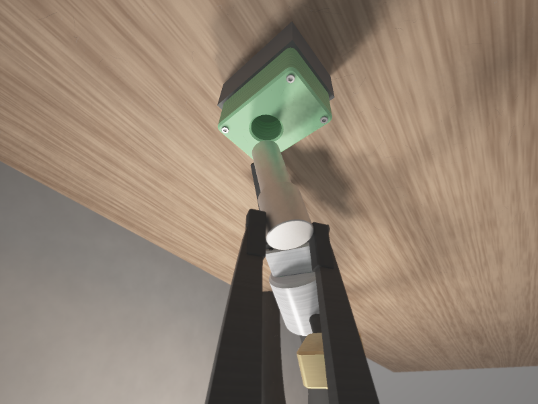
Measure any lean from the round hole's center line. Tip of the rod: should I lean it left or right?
Right.
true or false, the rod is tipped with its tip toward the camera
false
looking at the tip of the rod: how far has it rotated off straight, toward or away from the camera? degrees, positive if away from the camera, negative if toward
+5.3°
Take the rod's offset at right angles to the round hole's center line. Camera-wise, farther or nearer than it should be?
Farther
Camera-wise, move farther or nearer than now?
Nearer
